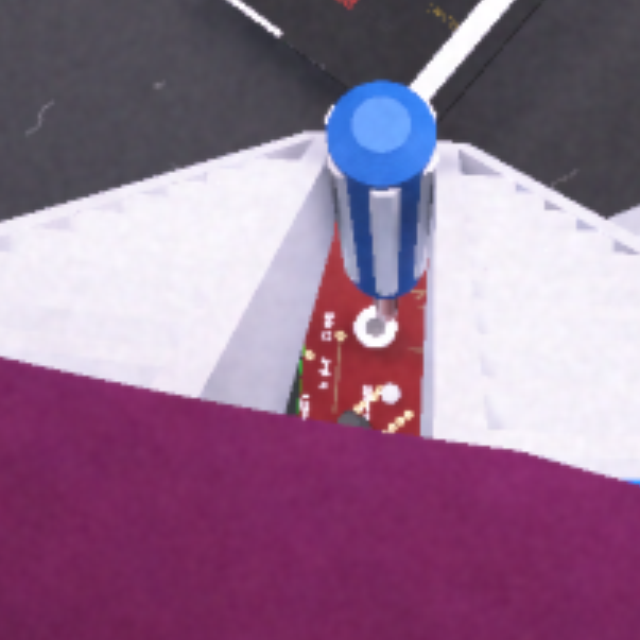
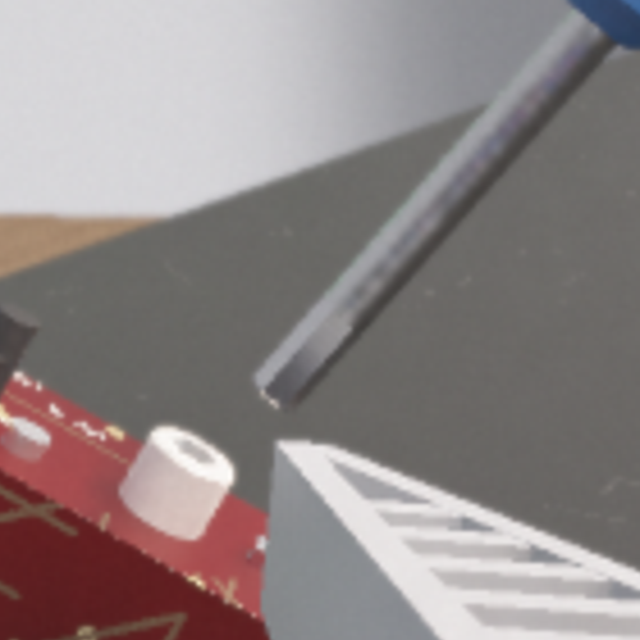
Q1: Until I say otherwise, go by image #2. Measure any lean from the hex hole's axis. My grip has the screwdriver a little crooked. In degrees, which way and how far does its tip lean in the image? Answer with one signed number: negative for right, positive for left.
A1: 10°

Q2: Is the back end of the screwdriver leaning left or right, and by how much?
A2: Right, 10°

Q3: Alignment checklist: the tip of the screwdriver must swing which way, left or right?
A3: right

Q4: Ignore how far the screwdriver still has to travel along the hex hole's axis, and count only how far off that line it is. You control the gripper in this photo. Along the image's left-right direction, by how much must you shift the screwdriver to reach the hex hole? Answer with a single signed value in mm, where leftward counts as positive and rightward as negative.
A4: +3.4 mm

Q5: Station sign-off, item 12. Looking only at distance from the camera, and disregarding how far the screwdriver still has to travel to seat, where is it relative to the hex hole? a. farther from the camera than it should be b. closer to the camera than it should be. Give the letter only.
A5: b
